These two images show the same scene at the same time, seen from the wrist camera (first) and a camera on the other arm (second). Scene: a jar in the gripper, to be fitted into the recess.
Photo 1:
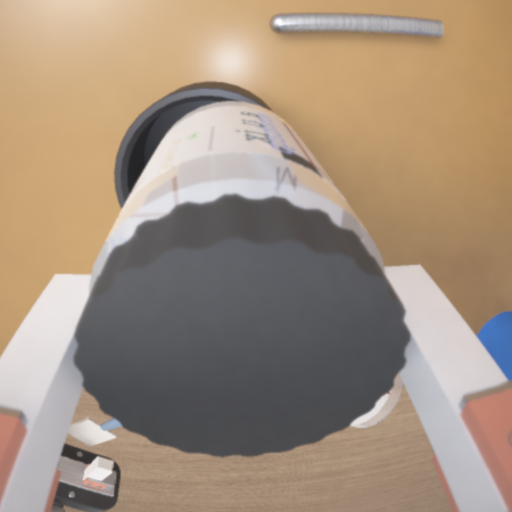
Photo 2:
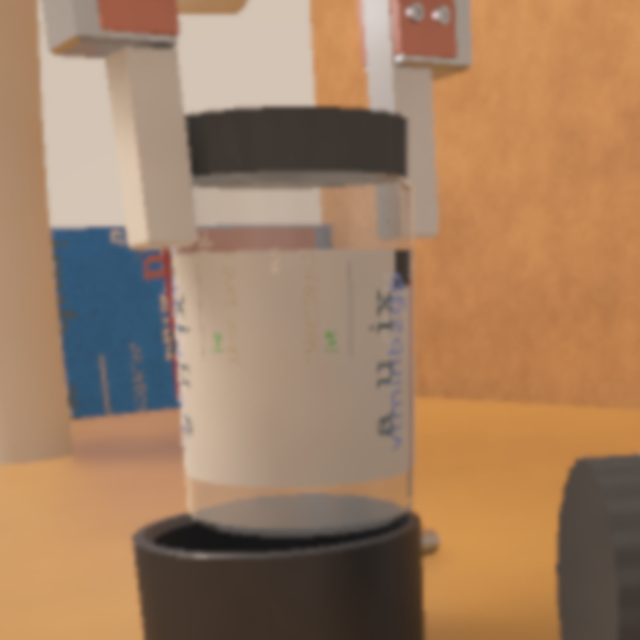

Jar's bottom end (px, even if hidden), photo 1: (231, 177)
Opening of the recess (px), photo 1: (206, 184)
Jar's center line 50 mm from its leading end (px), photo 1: (235, 255)
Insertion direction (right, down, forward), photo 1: [-0.08, -0.45, 0.89]
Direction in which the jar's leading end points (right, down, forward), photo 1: [-0.10, -0.48, 0.87]
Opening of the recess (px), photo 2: (277, 524)
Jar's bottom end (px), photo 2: (301, 512)
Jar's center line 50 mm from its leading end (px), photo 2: (294, 298)
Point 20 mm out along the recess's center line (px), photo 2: (271, 440)
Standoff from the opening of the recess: 1.1 mm
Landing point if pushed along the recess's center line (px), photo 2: (302, 517)
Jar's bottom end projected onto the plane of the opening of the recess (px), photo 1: (231, 176)
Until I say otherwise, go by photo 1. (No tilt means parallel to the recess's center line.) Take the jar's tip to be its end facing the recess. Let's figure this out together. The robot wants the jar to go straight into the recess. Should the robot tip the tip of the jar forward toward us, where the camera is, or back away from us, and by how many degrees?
Back away from us, 2 degrees.
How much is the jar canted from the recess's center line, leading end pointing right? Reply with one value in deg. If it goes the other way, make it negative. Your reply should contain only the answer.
-1
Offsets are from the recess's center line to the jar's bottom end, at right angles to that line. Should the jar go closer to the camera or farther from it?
Farther
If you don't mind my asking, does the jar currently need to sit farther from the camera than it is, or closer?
farther
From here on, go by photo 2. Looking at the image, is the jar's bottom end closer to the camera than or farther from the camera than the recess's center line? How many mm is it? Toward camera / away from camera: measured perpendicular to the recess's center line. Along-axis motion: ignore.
Farther, 7.1 mm
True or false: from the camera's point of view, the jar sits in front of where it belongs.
False
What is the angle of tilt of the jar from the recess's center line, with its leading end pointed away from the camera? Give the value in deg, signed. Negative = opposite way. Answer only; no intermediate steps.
1
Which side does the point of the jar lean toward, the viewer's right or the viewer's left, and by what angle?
The viewer's left, 2°
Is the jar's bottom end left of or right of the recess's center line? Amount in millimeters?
Right, 6.2 mm
